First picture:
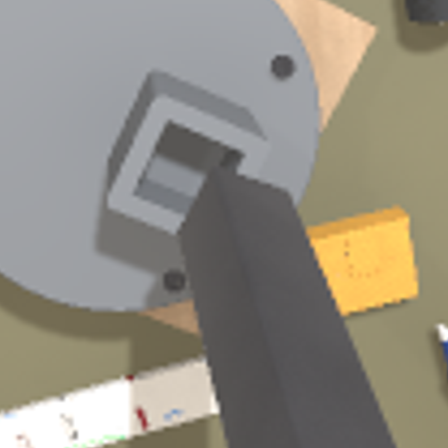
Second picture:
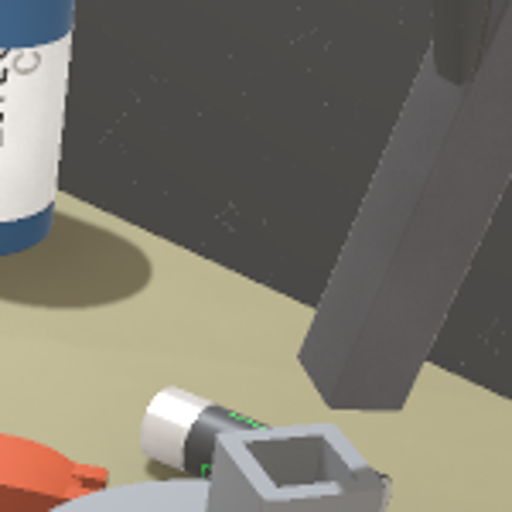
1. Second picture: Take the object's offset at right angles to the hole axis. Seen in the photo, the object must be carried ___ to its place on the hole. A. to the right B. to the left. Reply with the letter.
B
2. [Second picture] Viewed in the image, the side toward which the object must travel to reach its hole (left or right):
Left
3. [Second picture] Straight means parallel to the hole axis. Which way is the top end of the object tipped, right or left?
It's tipped right.
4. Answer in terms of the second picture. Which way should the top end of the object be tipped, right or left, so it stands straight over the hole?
It should be tipped left.
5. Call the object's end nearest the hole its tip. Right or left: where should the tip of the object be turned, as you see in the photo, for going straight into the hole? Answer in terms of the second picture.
right
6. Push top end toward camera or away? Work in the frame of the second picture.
away
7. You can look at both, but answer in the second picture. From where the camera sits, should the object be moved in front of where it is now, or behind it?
in front
